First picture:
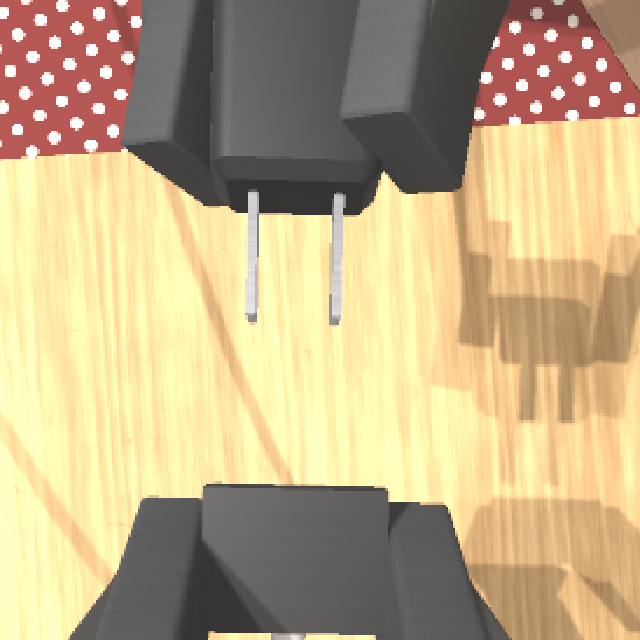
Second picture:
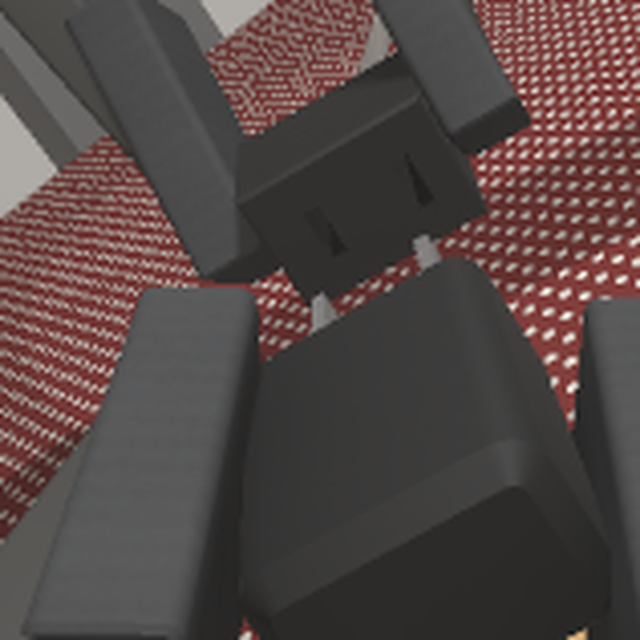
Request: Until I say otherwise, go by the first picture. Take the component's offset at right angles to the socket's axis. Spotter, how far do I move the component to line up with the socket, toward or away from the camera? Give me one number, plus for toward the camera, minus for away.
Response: -0.8 mm

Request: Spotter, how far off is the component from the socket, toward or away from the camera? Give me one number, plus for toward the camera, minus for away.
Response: +0.8 mm
